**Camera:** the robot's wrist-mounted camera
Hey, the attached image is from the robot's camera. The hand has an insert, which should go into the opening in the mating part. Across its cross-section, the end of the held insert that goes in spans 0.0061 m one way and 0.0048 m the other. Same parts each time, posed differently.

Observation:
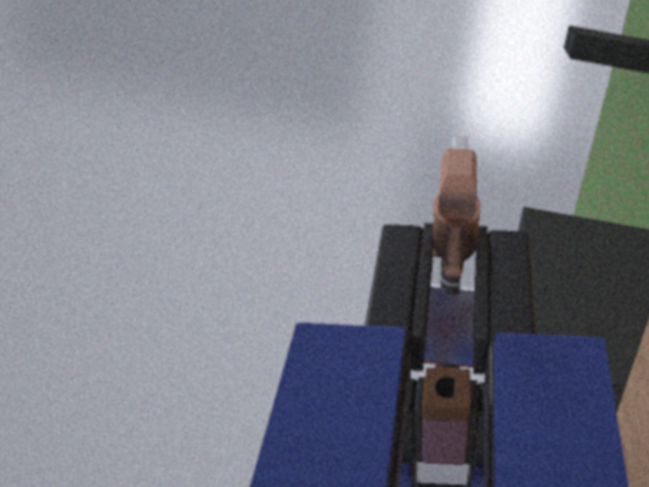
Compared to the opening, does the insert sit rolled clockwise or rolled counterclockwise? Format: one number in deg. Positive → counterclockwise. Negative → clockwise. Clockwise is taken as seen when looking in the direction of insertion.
0
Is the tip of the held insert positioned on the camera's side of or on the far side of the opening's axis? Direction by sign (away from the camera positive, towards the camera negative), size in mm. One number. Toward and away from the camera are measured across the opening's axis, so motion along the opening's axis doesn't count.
0.0
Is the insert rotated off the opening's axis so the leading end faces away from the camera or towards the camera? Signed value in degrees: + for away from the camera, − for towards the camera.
0

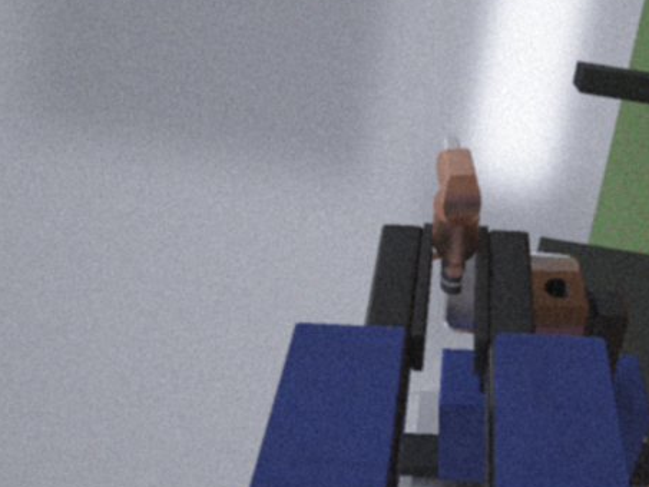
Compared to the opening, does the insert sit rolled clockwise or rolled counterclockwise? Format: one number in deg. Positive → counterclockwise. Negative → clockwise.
10
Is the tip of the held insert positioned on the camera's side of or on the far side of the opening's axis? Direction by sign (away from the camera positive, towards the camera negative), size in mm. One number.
-7.1
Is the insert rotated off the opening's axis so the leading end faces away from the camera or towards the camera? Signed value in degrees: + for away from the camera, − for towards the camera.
4

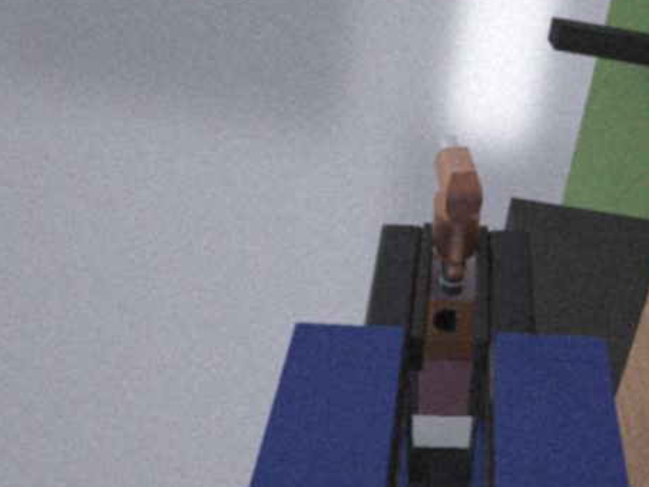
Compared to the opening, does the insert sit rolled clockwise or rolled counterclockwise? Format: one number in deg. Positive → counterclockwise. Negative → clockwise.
11
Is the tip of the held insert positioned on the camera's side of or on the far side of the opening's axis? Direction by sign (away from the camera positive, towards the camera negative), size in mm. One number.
3.3
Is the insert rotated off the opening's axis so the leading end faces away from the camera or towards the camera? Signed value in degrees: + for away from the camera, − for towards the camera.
-2

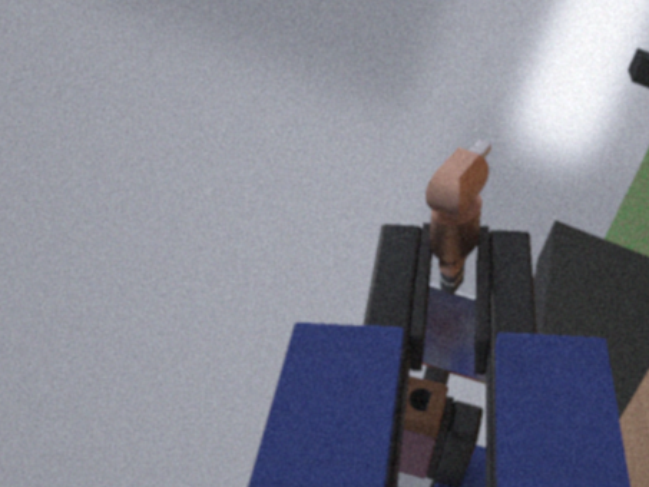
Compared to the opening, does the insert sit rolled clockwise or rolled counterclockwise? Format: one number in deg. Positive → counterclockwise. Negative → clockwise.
-17
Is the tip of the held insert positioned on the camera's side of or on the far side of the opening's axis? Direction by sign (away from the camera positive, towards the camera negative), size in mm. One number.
5.4
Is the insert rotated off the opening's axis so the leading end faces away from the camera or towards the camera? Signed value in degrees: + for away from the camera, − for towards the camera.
0

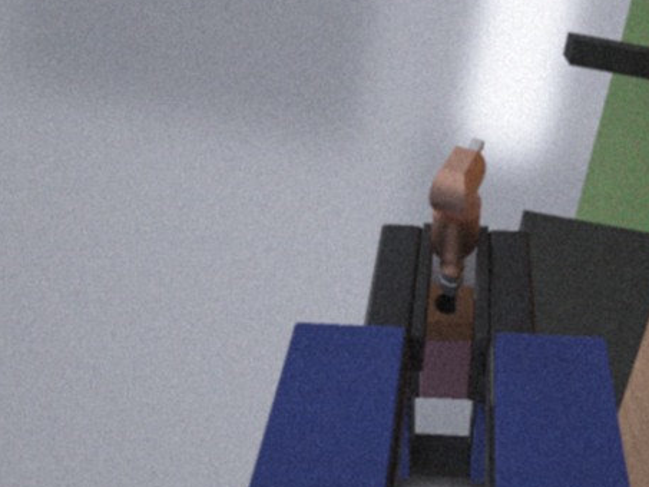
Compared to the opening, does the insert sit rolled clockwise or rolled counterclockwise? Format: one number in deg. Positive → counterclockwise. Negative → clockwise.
-18
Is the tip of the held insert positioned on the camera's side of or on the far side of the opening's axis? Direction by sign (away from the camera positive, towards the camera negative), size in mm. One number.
-4.5
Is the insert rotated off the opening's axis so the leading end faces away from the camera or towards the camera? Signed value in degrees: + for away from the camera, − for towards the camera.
0

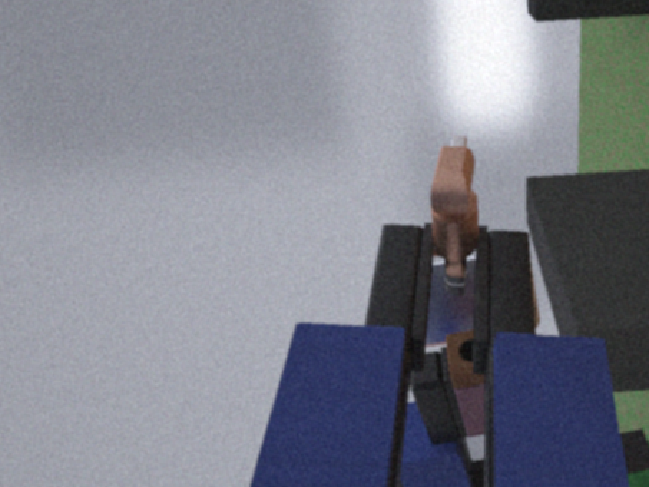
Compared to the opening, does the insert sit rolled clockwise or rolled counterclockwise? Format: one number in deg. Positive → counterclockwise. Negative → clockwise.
-13
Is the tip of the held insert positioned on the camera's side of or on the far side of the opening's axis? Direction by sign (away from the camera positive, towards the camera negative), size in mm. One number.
1.3
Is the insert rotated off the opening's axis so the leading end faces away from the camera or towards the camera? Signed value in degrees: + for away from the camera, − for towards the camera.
-3

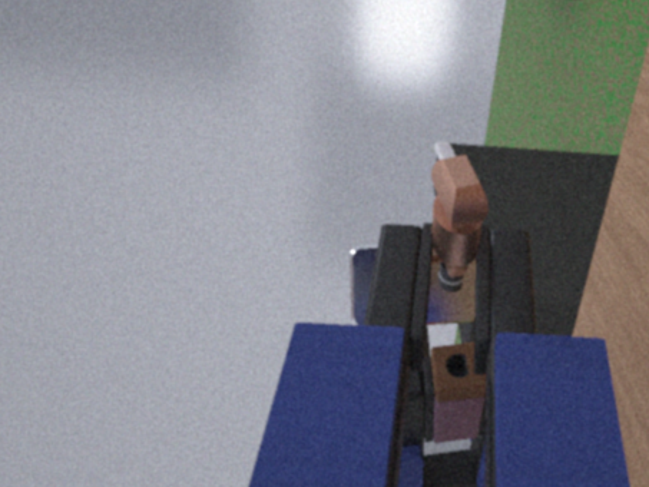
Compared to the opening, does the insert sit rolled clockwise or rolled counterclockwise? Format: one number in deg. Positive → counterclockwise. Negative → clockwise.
10
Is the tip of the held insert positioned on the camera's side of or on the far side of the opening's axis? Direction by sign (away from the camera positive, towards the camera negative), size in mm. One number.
6.6
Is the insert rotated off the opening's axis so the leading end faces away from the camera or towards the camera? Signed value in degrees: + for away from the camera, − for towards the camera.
0

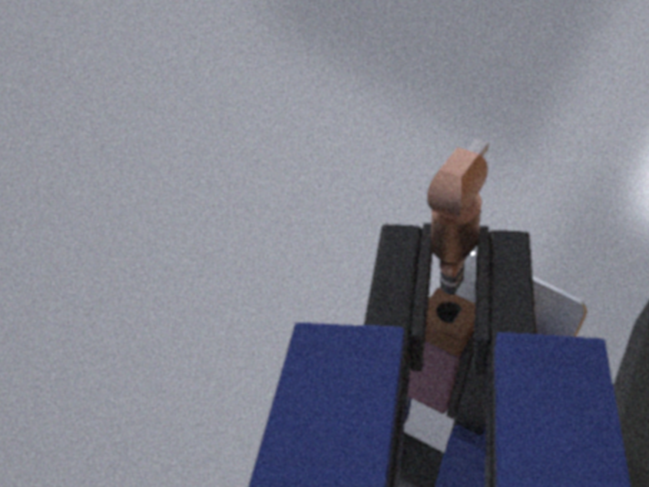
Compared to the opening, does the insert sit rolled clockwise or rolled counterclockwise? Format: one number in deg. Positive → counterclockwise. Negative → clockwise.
0
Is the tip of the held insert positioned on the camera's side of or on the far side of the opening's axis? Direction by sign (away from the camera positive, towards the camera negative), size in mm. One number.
-2.1
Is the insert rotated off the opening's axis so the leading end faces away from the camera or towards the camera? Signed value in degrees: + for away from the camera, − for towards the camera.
2
